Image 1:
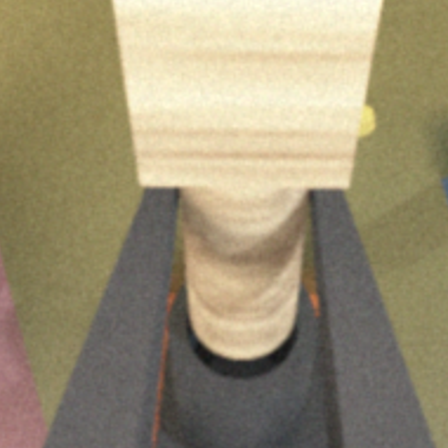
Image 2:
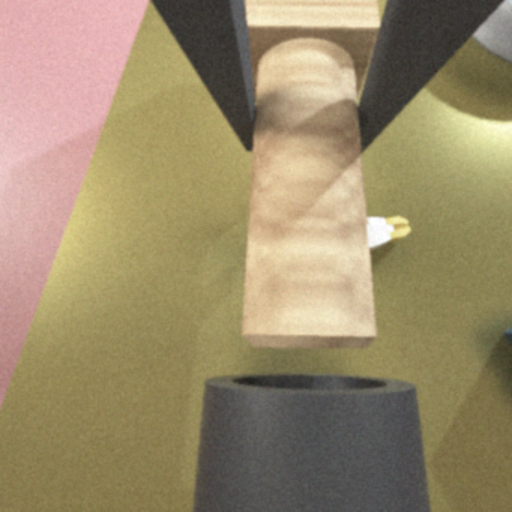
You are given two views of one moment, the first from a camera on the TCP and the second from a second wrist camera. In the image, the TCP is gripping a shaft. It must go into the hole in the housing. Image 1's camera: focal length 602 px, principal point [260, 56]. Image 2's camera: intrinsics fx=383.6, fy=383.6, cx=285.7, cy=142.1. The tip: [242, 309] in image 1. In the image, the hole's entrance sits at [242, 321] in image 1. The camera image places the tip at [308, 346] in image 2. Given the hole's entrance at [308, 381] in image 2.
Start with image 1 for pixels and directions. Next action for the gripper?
It's lined up and straight, so guide it straight in.
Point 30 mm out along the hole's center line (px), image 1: [243, 254]
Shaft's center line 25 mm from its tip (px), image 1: [243, 252]
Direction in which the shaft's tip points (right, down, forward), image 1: [-0.03, 0.79, 0.62]
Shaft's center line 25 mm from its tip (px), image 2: [307, 223]
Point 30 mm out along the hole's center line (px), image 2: [307, 227]
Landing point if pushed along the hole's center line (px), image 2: [308, 381]
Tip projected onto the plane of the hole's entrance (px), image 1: [242, 321]
